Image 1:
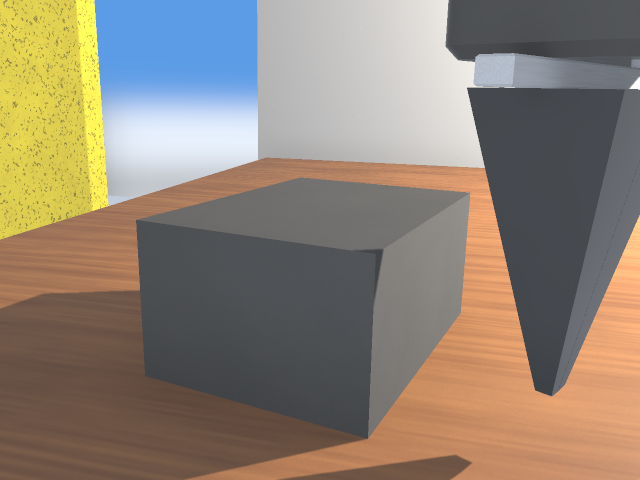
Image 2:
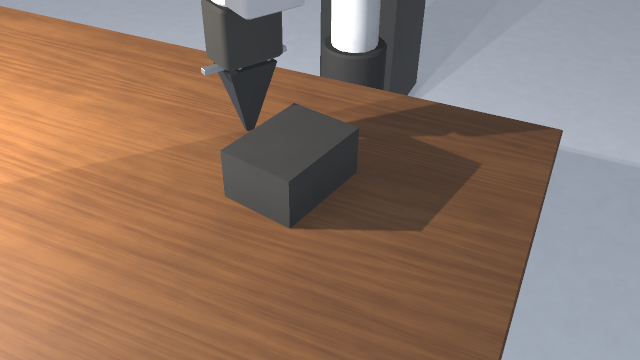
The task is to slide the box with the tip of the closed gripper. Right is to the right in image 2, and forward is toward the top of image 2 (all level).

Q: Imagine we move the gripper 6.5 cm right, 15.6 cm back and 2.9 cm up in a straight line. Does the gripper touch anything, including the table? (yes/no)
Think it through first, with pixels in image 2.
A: Path of the gripper's tip: (249, 129) to (306, 197)
Height above the table: 1.6 cm to 4.4 cm
After 4.0 cm, a finger hits the box at (274, 115).
Answer: yes
